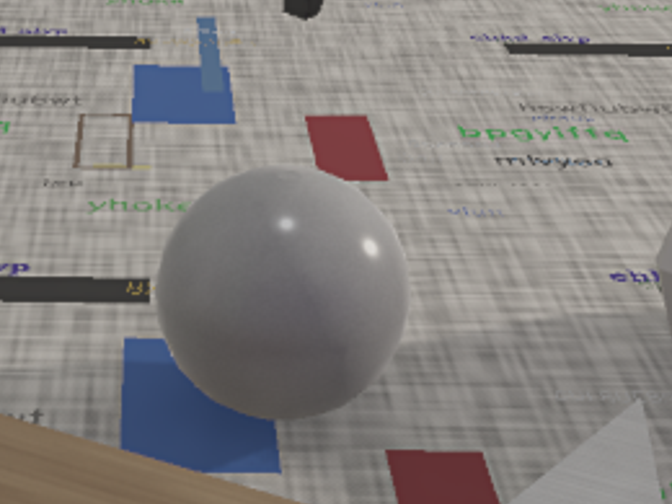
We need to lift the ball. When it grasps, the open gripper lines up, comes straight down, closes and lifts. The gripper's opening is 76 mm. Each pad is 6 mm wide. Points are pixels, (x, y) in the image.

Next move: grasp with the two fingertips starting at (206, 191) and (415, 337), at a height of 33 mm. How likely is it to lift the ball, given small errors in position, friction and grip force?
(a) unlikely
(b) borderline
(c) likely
c
